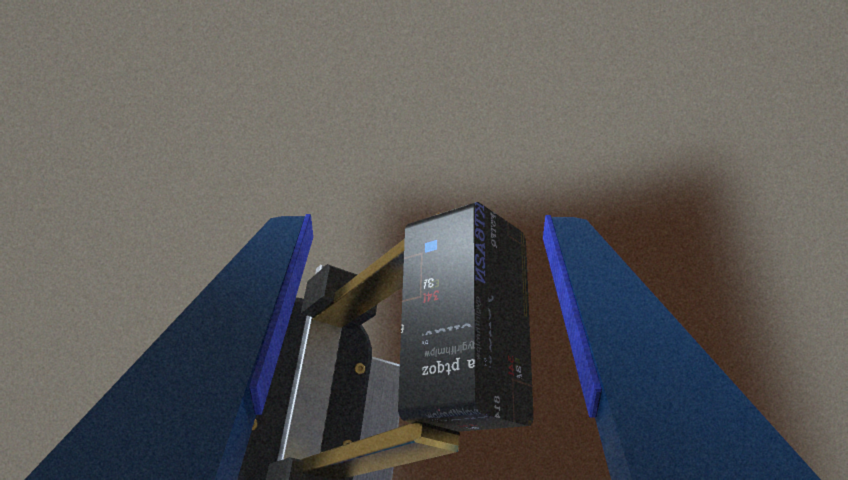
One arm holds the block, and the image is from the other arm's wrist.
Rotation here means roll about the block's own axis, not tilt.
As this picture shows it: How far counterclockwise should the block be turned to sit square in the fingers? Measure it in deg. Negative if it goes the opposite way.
-7
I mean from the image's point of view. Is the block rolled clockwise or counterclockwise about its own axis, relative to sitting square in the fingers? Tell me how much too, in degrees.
counterclockwise, 7 degrees
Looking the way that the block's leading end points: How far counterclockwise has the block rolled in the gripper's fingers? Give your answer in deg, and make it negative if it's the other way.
-7
